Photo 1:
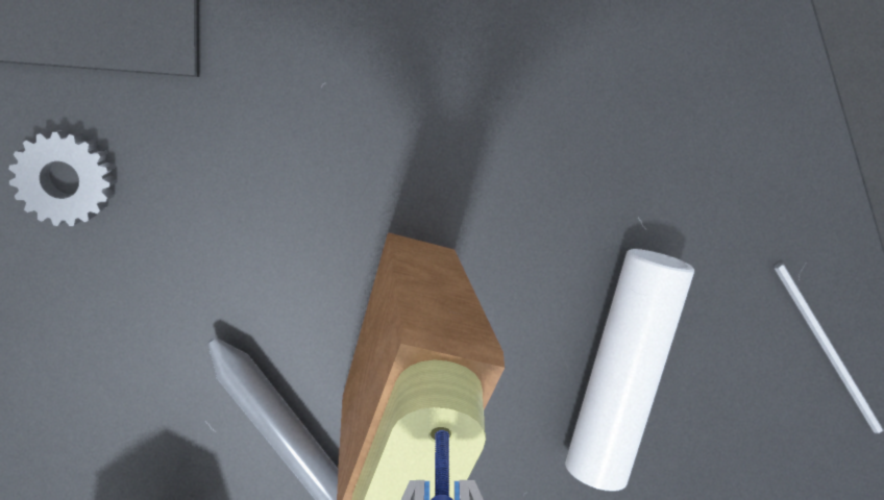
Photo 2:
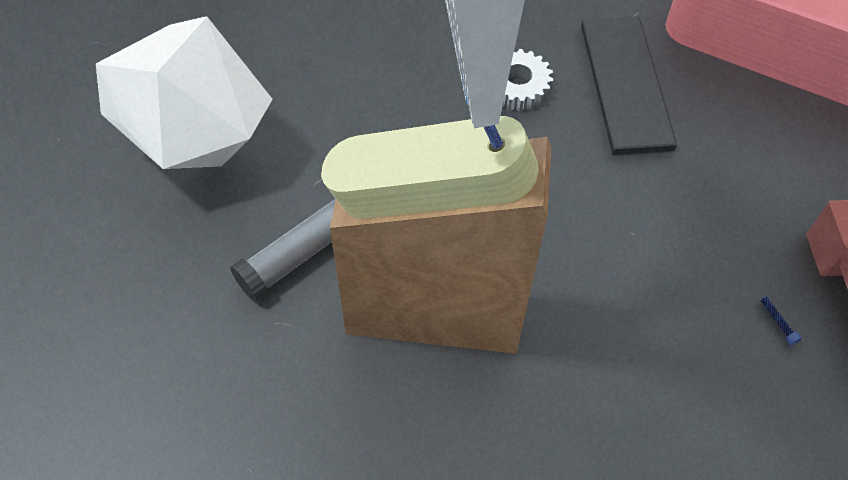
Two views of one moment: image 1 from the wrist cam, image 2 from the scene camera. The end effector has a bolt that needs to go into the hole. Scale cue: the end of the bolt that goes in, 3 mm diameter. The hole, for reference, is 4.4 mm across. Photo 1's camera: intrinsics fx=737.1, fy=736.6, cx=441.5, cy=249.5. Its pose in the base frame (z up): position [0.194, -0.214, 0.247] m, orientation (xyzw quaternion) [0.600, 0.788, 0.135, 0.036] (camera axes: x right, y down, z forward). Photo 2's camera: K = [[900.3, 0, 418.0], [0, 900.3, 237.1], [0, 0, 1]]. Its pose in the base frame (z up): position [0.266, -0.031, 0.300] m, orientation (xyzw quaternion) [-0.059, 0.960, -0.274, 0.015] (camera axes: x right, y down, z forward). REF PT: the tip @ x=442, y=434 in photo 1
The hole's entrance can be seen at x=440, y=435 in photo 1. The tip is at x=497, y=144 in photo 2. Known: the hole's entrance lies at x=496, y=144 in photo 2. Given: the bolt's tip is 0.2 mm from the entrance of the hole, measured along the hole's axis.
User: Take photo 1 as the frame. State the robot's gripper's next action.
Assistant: It's lined up and straight, so slide it straight in.
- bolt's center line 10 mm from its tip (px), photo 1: x=442, y=474
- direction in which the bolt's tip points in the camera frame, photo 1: [0.00, -0.58, 0.82]
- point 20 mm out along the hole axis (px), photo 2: x=473, y=95
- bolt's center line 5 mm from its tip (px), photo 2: x=492, y=132
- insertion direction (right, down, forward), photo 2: [0.35, 0.53, 0.77]
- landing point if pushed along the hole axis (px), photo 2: x=497, y=144
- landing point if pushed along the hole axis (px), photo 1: x=442, y=434
